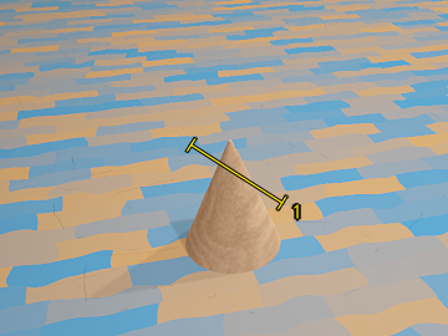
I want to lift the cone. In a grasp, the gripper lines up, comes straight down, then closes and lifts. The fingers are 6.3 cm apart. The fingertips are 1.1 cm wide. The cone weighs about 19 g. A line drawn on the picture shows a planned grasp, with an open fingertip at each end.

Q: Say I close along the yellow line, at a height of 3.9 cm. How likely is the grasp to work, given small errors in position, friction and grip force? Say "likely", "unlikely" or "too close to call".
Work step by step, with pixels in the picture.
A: Open fingertips: (191, 144) and (282, 202)
Way in: clear.
The fingers overlap it by 1.5 cm from their tips.
Width at the pads: 1.3 cm
Once gripped, the pads press on it about 20° from head-on.
Weight: about 19 g
Center of mass: (232, 217), 0.1 cm horizontally from the middle of where it's gripped
The pads can hold that.
Answer: likely
